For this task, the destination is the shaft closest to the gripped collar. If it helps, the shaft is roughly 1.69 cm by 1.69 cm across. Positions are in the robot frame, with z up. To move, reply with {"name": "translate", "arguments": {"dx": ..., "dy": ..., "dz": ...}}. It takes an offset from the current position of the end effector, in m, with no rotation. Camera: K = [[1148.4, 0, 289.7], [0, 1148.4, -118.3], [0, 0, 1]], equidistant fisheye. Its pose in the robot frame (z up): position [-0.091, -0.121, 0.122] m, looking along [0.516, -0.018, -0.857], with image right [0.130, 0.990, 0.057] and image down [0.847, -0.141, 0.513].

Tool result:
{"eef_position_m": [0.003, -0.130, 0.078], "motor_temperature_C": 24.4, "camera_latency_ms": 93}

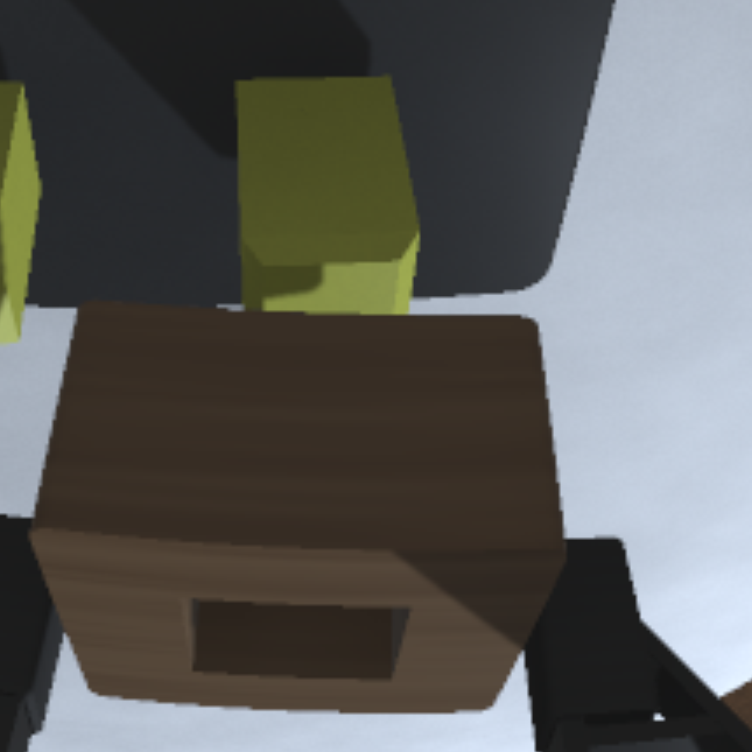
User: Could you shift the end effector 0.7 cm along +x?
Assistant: {"name": "translate", "arguments": {"dx": 0.007, "dy": 0.000, "dz": 0.000}}
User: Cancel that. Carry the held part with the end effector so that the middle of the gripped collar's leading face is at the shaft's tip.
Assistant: {"name": "translate", "arguments": {"dx": -0.003, "dy": 0.004, "dz": -0.012}}
